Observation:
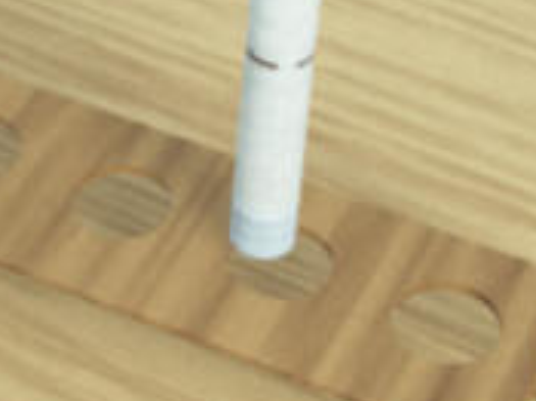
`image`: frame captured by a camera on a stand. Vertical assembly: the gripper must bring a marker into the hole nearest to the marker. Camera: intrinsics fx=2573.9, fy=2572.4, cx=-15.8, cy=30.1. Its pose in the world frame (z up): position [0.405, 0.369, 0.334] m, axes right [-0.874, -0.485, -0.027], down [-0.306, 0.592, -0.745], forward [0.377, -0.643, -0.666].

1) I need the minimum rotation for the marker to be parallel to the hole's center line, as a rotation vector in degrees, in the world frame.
[-5, -1, 0]
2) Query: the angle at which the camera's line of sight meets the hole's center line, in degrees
43°
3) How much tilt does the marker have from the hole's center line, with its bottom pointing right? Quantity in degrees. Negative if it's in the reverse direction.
-1
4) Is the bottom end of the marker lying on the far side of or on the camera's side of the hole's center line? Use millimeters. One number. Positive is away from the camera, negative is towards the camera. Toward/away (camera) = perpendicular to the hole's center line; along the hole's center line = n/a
1
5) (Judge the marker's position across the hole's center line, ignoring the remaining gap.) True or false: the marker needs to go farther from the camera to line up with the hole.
False
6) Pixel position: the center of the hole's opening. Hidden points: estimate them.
[280, 260]
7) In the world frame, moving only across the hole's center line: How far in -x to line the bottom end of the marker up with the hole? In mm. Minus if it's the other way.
4
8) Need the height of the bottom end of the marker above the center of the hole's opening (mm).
3 mm
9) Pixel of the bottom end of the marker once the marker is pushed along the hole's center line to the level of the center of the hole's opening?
[260, 252]
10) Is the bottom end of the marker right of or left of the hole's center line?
left
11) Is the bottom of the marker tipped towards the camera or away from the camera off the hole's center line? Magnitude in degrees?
towards, 5°
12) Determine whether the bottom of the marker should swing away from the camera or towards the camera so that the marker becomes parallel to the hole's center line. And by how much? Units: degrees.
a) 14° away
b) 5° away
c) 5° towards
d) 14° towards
b
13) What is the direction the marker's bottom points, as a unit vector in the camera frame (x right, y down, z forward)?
[-0.01, 0.80, 0.60]
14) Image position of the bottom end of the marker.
[261, 240]
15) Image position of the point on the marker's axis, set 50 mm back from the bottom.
[282, 20]
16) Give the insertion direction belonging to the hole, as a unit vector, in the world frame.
[0.00, 0.00, -1.00]
